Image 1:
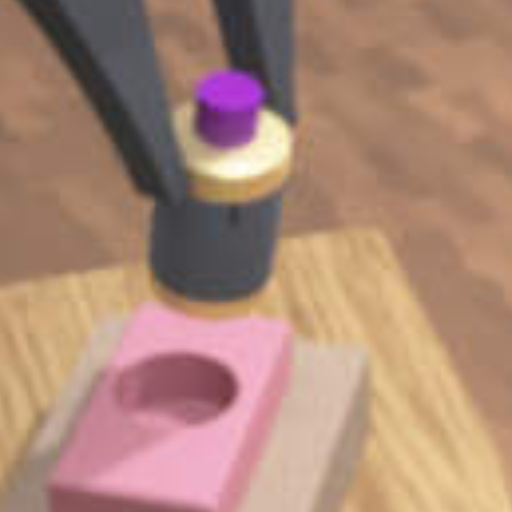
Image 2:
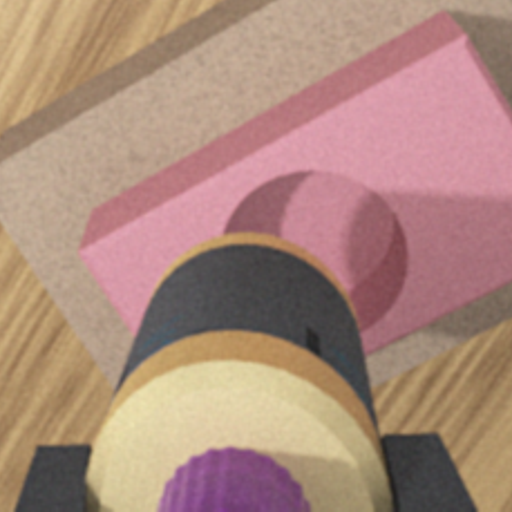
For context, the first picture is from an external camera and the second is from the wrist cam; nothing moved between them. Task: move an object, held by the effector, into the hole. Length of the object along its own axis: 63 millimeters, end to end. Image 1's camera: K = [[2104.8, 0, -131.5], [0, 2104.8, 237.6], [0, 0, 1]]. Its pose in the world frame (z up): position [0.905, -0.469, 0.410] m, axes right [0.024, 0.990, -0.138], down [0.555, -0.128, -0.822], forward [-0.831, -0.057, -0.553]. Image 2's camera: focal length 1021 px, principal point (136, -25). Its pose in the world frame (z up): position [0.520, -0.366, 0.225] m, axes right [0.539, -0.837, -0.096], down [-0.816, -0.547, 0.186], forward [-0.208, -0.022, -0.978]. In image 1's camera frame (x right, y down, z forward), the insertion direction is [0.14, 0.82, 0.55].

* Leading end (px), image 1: (207, 285)
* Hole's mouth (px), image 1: (176, 389)
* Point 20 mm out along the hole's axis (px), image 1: (171, 330)
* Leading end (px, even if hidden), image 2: (250, 333)
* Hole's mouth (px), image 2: (313, 258)
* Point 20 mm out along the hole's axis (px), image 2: (322, 315)
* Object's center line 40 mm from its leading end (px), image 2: (239, 469)
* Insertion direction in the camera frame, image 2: [0.10, -0.19, 0.98]
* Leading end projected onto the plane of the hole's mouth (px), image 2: (248, 247)
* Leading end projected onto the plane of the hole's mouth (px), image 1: (212, 373)

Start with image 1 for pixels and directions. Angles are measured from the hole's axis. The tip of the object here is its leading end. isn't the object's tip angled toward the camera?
no

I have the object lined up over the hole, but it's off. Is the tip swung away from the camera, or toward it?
Away from the camera.

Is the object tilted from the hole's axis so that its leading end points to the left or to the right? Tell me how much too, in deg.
Left, 8°

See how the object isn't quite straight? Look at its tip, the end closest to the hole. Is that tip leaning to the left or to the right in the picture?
Left

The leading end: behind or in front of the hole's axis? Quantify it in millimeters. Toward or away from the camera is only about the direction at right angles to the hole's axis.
Behind, 6 mm

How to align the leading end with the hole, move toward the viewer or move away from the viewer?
Toward
